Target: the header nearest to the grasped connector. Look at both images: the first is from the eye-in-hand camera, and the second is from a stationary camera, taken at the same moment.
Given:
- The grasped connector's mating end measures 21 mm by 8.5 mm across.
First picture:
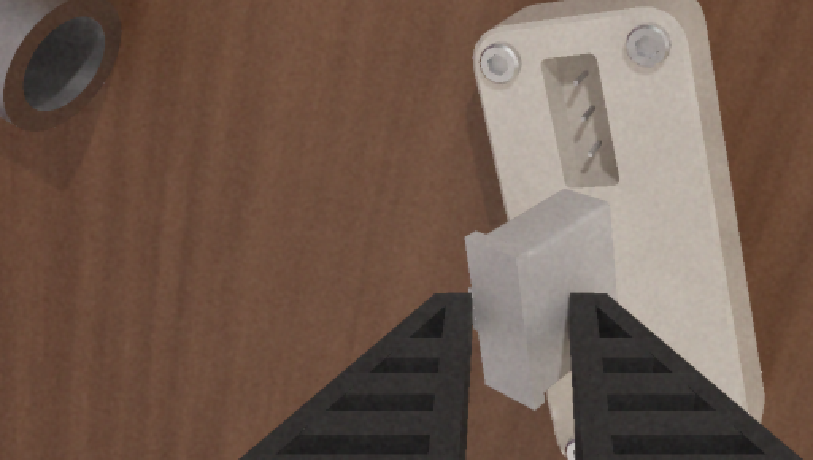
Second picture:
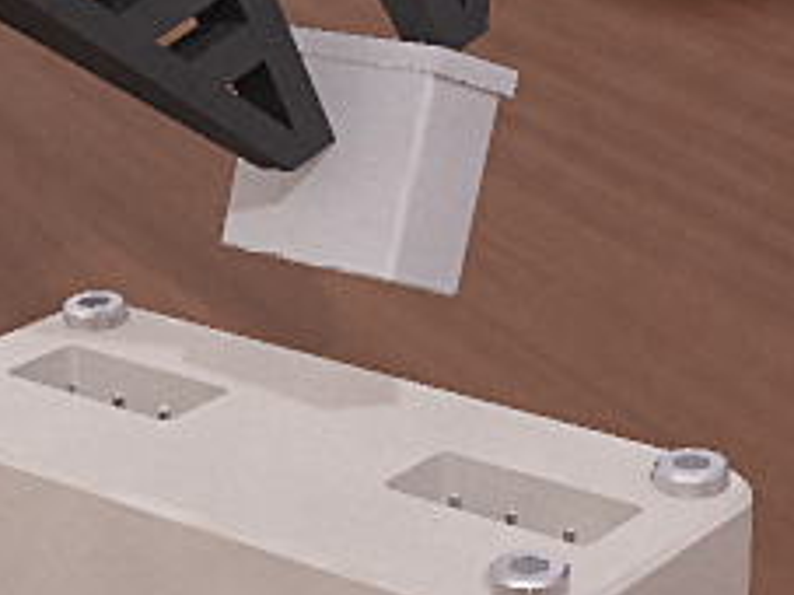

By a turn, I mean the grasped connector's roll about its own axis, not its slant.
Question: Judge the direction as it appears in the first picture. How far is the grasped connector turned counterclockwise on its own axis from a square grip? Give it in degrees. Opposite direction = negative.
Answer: 8.1
